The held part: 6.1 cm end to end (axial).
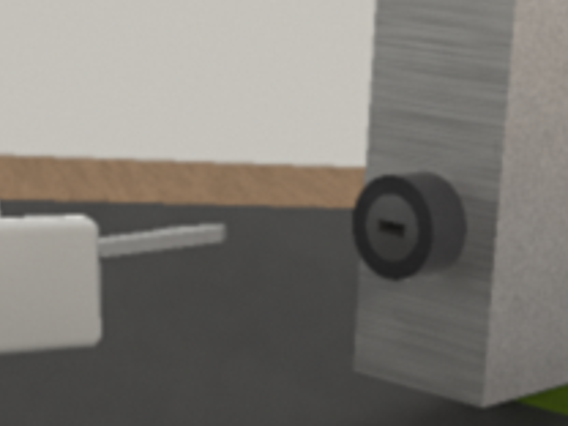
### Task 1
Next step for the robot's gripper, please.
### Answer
Turn the held part 6° clockwise, as seen from its back end. Shift the held part 3.1 mm toward the bottom of the picture and 1.9 mm toward the viewer. Then guide it straight in.
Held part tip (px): (221, 231)
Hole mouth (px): (391, 228)
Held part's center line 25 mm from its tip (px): (100, 246)
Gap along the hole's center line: 40.0 mm
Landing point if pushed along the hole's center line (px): (381, 211)
